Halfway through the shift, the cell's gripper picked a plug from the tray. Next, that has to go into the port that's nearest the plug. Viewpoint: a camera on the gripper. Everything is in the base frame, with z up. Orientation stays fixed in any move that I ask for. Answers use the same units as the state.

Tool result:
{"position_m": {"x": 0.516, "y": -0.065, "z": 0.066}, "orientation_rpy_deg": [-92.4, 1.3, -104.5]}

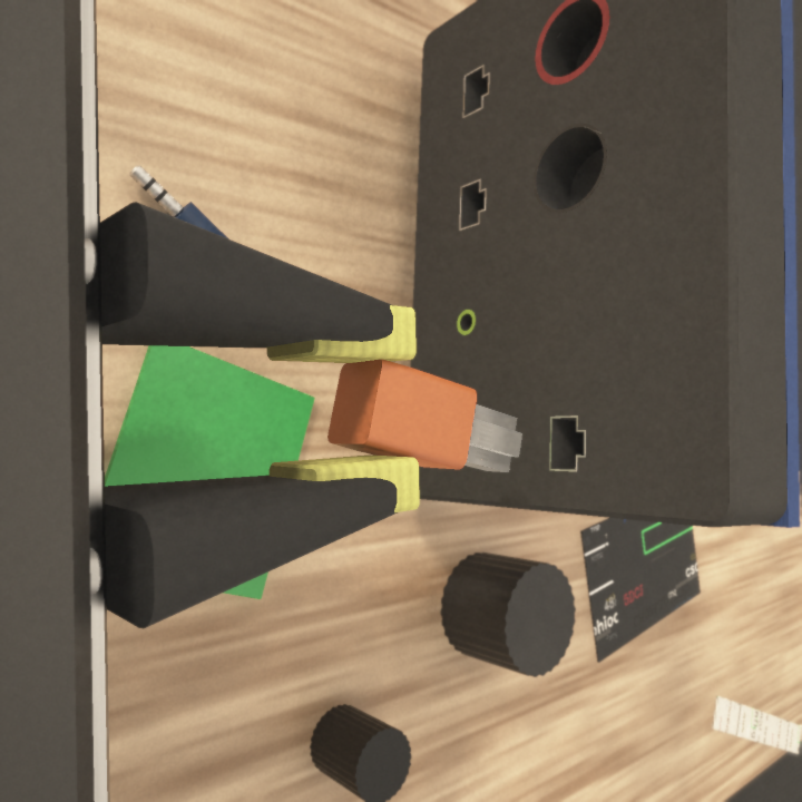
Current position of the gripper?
{"x": 0.516, "y": -0.065, "z": 0.066}
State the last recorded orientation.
[-92.4, 1.3, -104.5]
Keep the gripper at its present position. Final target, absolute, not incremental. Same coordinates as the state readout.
{"x": 0.516, "y": -0.065, "z": 0.066}
